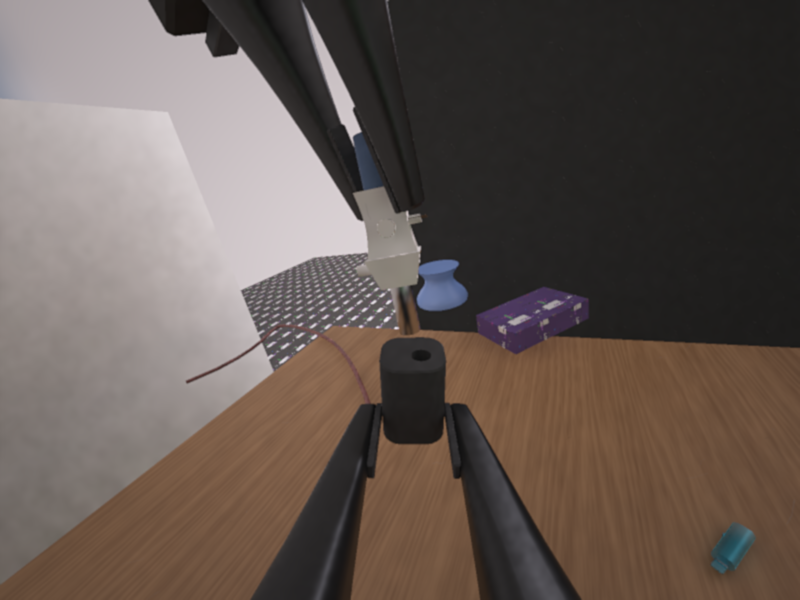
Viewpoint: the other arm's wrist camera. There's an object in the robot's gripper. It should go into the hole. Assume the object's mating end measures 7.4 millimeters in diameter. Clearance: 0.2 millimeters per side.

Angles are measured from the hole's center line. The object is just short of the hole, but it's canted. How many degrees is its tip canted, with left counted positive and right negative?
-10°

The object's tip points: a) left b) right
b

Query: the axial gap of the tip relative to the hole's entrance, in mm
12.3

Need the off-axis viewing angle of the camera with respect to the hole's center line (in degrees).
57

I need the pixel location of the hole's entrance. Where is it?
(421, 355)

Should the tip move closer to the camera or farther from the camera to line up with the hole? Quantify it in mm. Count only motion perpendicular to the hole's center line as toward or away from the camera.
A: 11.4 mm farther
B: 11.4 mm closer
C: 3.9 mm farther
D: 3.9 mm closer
C

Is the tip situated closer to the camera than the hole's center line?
yes

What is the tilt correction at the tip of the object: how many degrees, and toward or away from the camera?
8° away from the camera

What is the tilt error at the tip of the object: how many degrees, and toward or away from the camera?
8° toward the camera

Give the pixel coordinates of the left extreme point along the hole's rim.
(410, 355)

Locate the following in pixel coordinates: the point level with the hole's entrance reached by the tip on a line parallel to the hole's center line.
(410, 361)

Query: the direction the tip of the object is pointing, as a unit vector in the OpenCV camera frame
[0.19, 0.95, 0.23]

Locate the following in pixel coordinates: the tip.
(410, 331)
